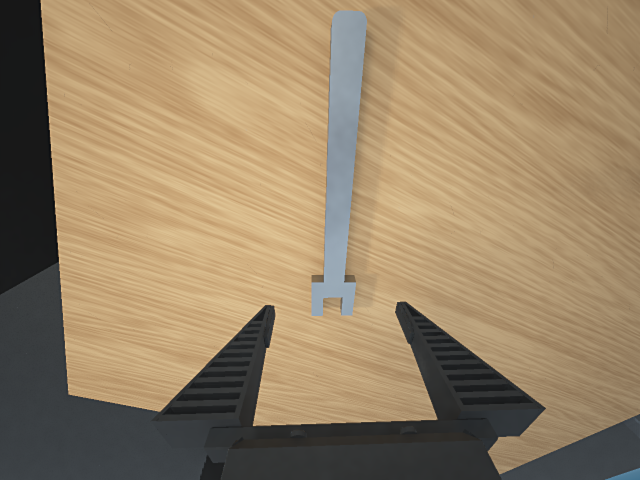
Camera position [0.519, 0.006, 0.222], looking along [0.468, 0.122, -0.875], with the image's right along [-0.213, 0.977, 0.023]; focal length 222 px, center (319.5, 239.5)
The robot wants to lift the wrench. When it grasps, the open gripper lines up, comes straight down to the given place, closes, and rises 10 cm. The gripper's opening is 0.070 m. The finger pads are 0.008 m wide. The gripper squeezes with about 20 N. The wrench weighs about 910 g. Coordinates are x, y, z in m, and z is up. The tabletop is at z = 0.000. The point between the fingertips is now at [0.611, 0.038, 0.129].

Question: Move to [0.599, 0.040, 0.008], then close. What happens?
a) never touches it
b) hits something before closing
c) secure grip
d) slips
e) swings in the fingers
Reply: c

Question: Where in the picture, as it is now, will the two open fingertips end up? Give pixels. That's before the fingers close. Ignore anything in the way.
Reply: [297, 212] and [364, 211]

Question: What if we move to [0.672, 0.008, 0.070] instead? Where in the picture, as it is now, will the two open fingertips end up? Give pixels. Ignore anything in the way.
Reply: [244, 303] and [320, 302]

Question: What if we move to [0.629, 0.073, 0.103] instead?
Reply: [325, 307] and [419, 304]
